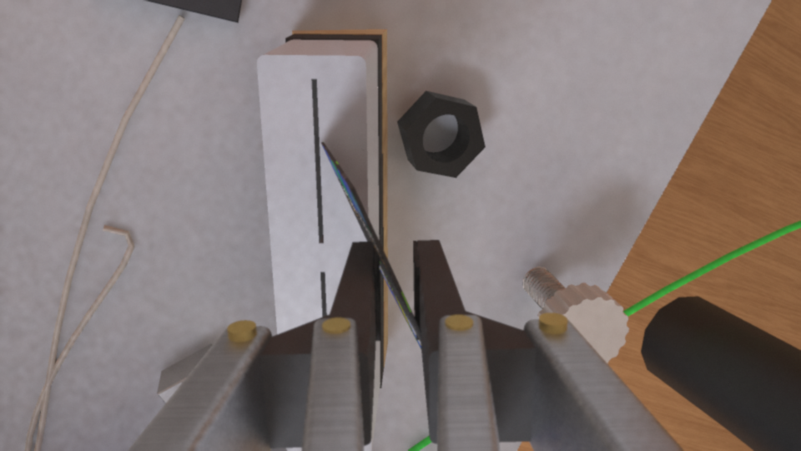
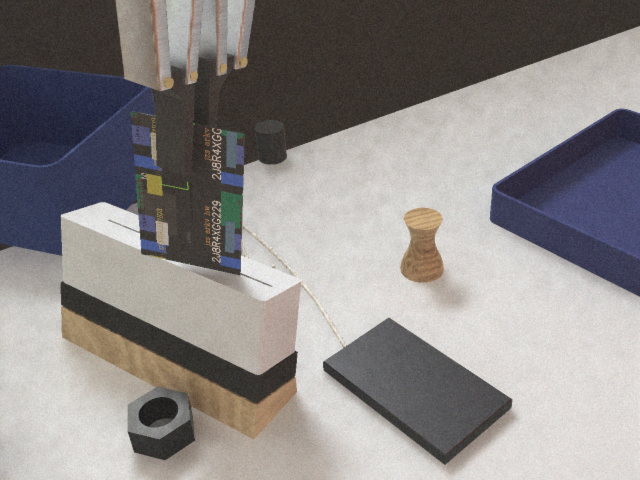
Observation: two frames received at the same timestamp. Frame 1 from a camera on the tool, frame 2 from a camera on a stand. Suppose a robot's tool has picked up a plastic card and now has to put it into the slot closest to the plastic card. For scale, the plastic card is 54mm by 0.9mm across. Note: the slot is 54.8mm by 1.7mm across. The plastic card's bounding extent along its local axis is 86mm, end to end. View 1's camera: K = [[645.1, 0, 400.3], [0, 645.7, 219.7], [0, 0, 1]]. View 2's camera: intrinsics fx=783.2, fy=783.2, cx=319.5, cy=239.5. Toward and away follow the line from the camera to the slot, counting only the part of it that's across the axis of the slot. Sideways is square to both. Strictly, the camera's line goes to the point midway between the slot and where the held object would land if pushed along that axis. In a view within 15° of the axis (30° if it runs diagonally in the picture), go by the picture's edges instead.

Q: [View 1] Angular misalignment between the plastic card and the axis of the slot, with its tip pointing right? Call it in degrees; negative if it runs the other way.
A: -9

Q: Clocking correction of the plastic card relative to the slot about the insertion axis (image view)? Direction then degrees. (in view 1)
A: CW 23 deg

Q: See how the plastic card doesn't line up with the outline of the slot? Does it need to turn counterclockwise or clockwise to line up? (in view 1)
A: clockwise

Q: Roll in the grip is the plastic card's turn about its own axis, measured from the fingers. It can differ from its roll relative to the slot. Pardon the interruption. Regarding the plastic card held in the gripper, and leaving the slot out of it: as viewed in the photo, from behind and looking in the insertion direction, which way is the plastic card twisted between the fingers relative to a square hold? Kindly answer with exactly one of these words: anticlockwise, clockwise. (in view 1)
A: anticlockwise

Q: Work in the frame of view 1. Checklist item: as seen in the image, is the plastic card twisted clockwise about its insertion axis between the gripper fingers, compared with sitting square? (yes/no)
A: No

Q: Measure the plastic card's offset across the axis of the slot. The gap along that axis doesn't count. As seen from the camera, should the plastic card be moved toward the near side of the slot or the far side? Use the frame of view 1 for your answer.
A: near

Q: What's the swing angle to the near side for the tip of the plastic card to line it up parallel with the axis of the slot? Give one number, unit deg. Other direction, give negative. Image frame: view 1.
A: 13

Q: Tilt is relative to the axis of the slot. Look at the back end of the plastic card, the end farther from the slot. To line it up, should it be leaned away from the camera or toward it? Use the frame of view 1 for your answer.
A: Away
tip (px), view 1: (357, 216)
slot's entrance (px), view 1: (317, 165)
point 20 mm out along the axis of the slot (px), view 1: (306, 184)
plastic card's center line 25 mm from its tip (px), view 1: (367, 235)
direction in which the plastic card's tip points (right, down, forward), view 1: [-0.18, -0.22, 0.96]
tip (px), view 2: (190, 264)
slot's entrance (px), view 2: (230, 269)
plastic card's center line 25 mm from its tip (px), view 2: (189, 227)
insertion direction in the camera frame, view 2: [-0.09, 0.91, 0.40]
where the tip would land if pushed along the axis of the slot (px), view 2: (190, 267)
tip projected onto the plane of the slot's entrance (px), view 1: (357, 215)
